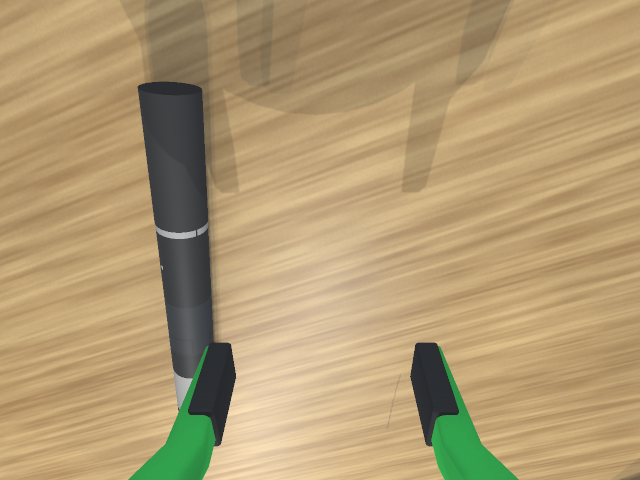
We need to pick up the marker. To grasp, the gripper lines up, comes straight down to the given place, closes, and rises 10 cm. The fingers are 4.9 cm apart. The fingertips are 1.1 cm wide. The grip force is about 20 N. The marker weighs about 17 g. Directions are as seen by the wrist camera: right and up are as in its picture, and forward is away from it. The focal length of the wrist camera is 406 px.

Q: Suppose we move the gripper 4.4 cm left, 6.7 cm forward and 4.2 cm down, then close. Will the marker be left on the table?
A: No.

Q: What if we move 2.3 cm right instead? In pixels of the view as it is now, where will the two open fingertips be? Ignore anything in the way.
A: (316, 359) and (494, 359)

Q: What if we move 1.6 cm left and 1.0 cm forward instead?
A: (188, 349) and (351, 349)
